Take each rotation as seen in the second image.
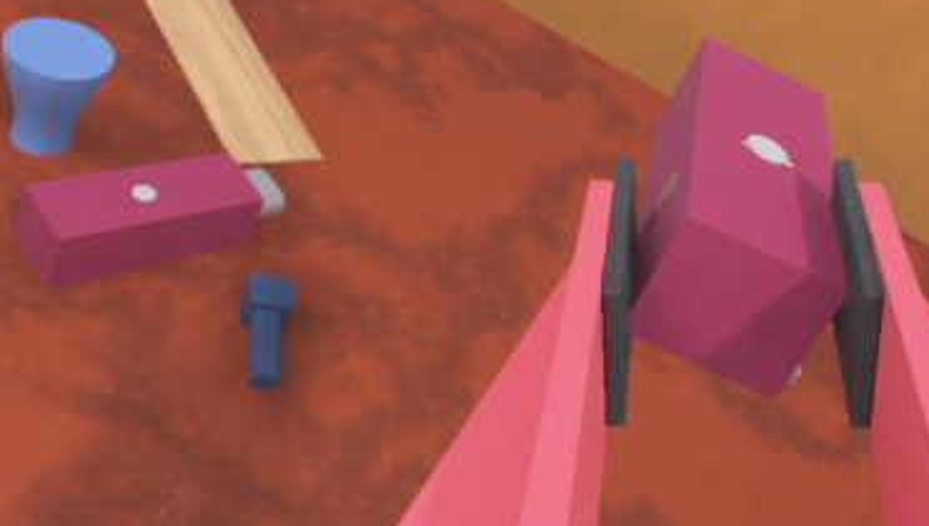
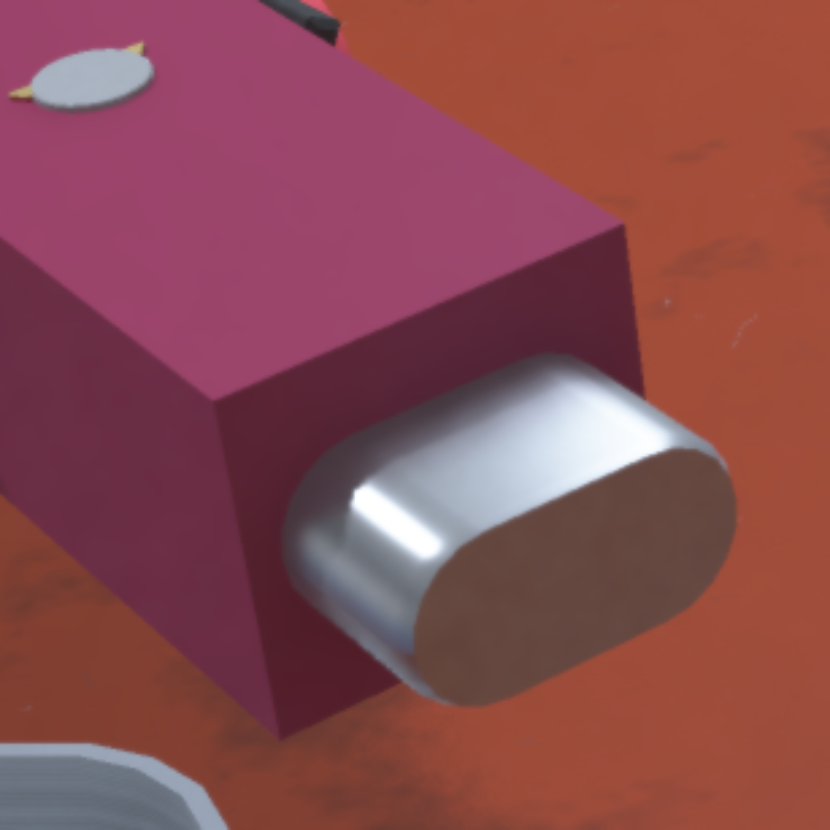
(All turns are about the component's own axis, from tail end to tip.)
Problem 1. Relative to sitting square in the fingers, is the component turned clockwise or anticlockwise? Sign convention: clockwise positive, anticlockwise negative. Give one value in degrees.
-26

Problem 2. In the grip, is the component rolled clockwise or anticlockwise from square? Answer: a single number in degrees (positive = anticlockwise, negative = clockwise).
+26
